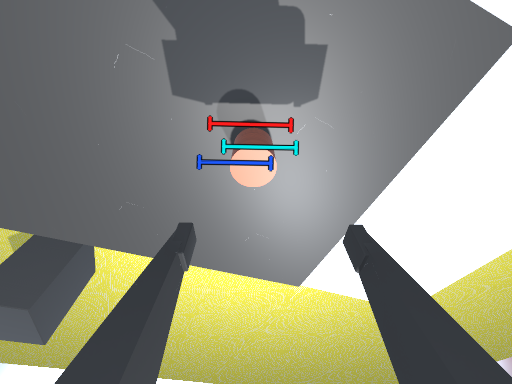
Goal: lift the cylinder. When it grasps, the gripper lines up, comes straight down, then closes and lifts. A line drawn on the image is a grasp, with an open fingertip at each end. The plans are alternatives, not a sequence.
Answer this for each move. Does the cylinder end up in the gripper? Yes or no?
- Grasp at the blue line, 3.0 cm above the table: No
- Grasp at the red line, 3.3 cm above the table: No
